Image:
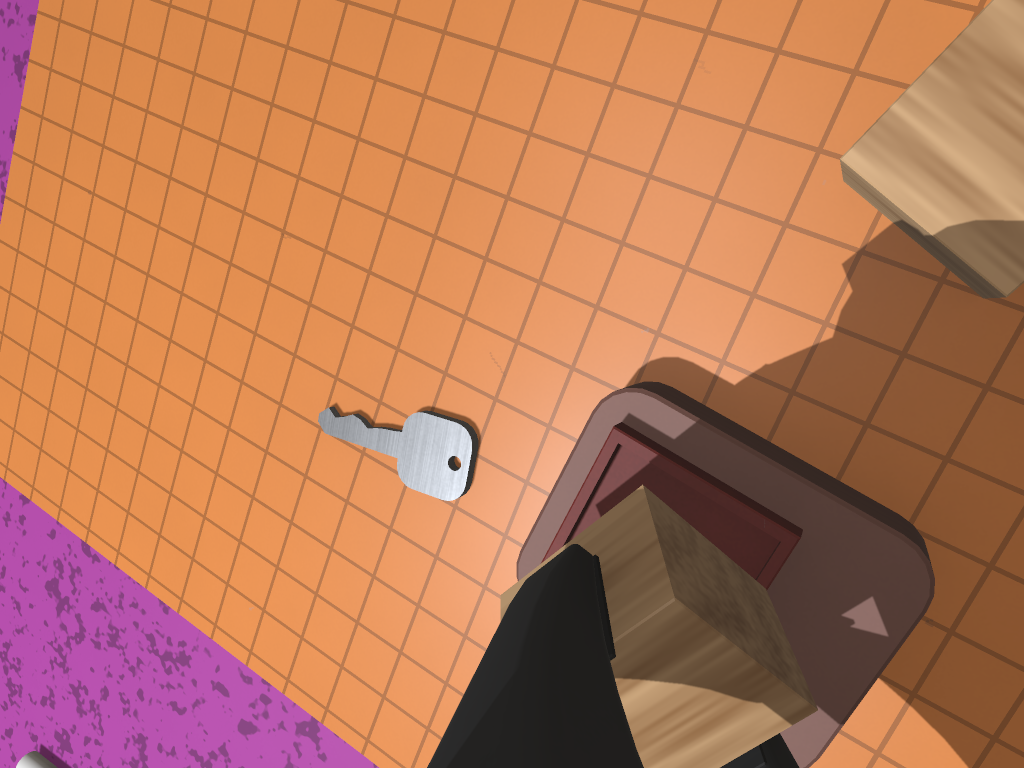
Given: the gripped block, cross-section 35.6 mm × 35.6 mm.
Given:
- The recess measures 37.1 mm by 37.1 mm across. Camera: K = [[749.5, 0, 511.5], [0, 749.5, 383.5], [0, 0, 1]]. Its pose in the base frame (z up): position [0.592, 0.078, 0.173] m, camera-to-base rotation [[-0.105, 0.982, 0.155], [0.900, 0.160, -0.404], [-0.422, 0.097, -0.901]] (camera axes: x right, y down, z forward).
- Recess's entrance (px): (653, 563)
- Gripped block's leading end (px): (633, 590)
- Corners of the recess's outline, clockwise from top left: (618, 443), (781, 541), (689, 685), (543, 582)
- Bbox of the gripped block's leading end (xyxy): [500, 483, 765, 681]
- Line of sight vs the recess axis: 24°
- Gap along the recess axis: 16.1 mm
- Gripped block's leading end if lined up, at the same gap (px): (632, 590)
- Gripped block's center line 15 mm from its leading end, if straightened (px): (609, 620)

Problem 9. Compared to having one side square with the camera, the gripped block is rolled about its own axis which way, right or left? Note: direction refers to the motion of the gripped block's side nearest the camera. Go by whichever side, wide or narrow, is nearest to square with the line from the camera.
Left

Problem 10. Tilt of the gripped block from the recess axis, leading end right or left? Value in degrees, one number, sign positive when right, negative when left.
-24

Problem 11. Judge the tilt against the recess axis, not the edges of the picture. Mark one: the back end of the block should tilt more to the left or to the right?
left

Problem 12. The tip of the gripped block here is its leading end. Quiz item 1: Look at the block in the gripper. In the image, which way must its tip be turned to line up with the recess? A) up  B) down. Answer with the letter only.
B

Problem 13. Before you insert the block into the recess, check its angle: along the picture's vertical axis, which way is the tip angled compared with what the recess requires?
Up

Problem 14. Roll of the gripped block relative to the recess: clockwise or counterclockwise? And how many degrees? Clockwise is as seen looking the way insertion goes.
22° clockwise

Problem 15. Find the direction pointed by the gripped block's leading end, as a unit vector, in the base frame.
[-0.34, -0.45, -0.83]

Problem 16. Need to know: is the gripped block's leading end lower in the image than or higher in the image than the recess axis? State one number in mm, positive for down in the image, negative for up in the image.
+0.1

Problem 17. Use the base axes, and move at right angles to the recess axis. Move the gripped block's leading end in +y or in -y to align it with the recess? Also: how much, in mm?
0.2 mm -y

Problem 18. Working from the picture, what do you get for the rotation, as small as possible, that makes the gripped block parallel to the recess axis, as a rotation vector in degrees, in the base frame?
[27, -21, 0]
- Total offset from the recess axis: 0.2 mm
